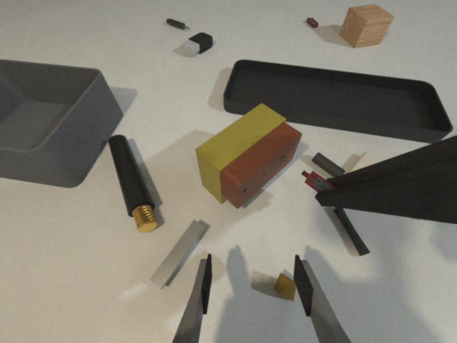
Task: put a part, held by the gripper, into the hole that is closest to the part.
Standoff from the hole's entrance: 20 mm
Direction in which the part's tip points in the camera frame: [-0.69, -0.61, 0.40]

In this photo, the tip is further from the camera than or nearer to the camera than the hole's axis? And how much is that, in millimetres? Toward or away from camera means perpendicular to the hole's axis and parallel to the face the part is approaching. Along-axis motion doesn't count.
Hard to tell from this view: somewhere between 7 mm nearer and 7 mm further. A closer look or another angle would help.

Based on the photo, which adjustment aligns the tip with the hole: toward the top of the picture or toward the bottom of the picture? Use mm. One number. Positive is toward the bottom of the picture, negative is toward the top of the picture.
0
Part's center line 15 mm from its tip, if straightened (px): [318, 183]
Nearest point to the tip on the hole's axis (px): [302, 172]
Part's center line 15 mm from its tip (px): [318, 183]

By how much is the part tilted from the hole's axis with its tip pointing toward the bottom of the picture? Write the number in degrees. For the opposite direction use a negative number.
0

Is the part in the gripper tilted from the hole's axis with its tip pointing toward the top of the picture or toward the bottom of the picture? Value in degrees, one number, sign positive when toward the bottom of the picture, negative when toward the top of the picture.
0

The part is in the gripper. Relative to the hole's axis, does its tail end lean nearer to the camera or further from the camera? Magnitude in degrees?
Hard to tell from this view: probably between 12° nearer and 23° further. A closer look or another angle would help.
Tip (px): [302, 172]
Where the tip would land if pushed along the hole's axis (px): [282, 157]
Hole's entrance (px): [282, 157]
